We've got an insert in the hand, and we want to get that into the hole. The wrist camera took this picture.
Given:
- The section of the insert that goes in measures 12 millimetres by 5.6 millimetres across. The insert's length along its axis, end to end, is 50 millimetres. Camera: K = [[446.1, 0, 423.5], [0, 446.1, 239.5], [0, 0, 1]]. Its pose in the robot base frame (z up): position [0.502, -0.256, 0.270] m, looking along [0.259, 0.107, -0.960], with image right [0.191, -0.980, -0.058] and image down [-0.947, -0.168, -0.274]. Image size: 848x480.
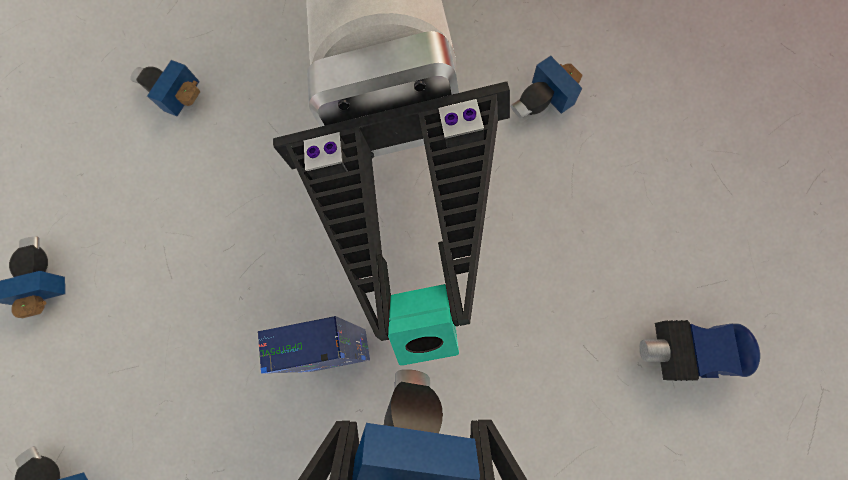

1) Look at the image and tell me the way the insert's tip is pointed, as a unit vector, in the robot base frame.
[0.71, 0.20, -0.67]
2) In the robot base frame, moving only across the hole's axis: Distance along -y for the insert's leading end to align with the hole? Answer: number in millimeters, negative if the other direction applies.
+4
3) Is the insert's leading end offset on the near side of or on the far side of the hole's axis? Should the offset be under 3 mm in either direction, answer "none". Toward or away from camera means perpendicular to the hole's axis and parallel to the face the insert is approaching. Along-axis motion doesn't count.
none
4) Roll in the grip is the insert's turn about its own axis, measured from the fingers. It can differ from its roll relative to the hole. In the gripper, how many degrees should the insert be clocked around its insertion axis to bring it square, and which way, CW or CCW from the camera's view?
16° CCW
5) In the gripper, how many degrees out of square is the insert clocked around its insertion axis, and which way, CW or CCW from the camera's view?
16° CW
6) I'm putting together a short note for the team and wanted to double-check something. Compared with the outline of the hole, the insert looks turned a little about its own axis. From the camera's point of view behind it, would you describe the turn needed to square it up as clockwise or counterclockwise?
Counterclockwise
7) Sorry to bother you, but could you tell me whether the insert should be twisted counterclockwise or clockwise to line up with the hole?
Counterclockwise
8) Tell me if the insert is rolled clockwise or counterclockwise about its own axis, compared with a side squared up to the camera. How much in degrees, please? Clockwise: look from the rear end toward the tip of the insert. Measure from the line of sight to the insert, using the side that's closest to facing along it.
15 deg clockwise
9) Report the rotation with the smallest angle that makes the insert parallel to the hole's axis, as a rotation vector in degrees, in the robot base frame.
[0, 0, 0]
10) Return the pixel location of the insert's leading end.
(412, 375)
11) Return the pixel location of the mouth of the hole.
(424, 344)
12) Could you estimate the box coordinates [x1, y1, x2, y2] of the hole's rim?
[406, 337, 442, 352]
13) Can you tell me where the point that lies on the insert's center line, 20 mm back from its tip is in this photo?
(412, 428)
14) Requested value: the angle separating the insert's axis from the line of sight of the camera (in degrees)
48
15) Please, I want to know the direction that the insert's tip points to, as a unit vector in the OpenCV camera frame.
[-0.03, -0.52, 0.85]
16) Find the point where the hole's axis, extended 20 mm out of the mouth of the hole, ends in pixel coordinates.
(425, 389)
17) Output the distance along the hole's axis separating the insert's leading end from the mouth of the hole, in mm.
16
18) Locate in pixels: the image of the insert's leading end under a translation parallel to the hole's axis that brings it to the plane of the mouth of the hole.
(412, 340)
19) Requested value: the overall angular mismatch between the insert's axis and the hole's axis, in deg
0
